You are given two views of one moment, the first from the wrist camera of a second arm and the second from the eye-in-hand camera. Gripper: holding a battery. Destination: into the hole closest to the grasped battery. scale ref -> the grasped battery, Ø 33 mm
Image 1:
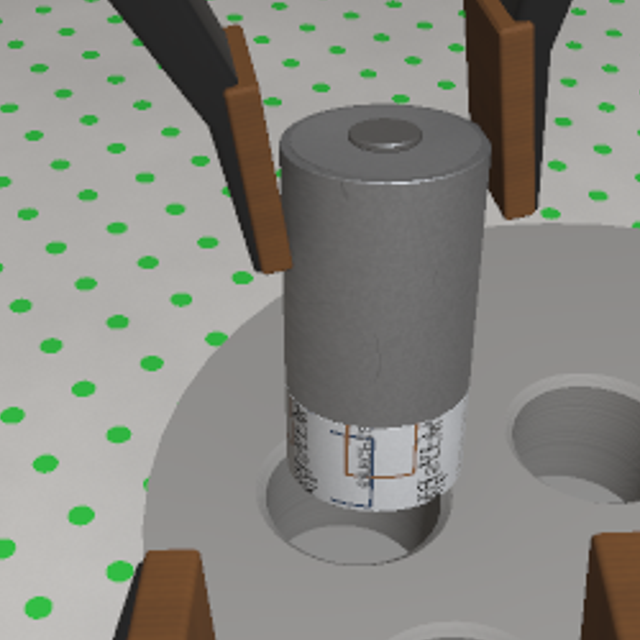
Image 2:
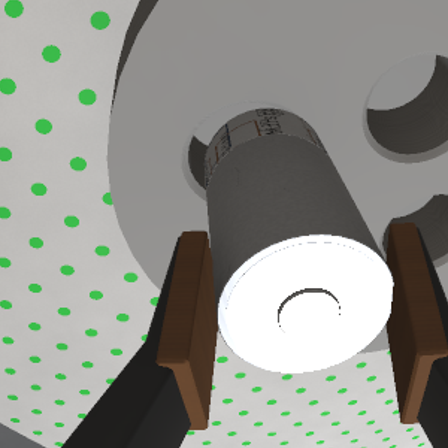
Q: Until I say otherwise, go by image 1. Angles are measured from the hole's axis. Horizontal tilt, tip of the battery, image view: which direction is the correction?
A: Left
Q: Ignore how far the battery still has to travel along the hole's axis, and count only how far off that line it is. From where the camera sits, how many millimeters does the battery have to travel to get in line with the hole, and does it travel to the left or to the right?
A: 3 mm, to the left
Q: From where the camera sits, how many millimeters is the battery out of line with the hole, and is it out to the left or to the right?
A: 3 mm, to the right
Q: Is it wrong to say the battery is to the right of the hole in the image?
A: No
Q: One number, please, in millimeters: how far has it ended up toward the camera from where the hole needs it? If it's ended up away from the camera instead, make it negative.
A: -3 mm
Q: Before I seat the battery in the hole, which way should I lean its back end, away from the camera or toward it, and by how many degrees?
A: Toward the camera, by 9 degrees.
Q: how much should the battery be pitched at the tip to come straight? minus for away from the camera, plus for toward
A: -9°
